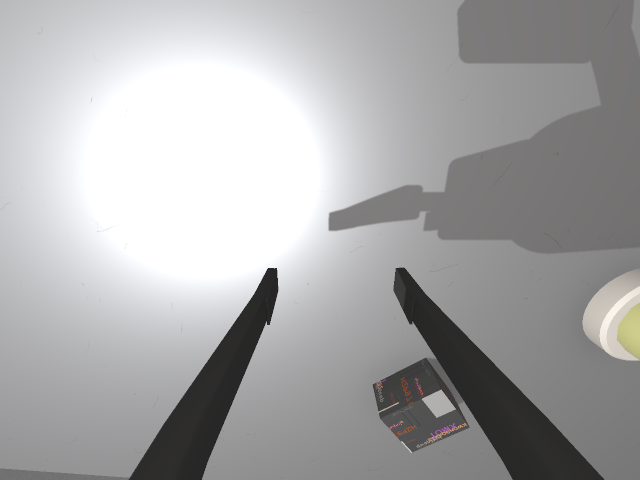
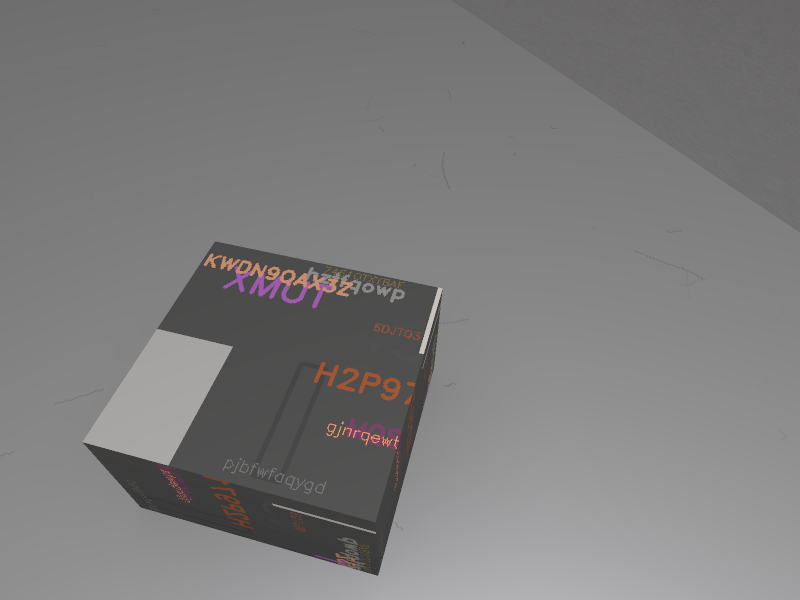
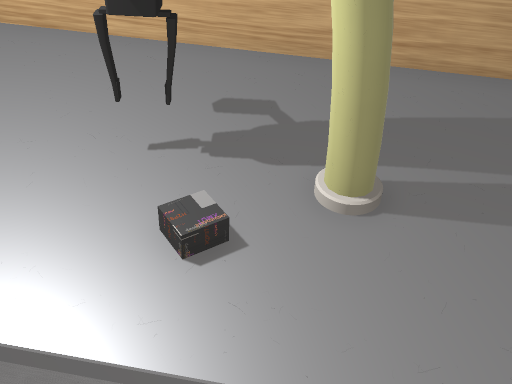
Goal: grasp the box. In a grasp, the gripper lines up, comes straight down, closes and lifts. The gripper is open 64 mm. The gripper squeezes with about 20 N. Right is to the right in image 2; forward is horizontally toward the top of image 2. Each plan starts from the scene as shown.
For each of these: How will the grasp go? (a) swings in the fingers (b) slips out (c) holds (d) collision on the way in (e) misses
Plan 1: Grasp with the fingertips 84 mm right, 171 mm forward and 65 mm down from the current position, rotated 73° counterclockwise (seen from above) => d
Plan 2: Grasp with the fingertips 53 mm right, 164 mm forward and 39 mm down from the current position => e
